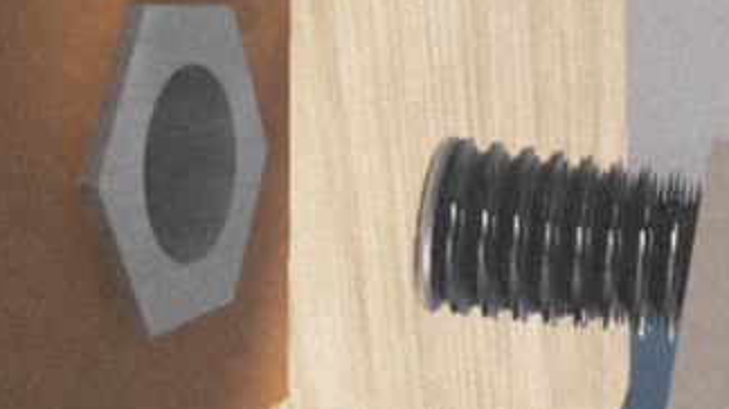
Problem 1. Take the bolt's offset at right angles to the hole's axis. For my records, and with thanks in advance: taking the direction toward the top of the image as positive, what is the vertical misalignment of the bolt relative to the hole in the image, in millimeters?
-2.5 mm

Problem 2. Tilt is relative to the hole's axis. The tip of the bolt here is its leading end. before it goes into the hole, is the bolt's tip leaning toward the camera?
yes

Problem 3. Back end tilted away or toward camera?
away

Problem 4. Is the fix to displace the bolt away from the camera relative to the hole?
Yes

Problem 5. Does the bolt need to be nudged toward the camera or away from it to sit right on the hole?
Away from it

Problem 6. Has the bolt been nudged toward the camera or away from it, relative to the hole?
Toward it

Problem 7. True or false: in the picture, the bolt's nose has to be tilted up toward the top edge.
False
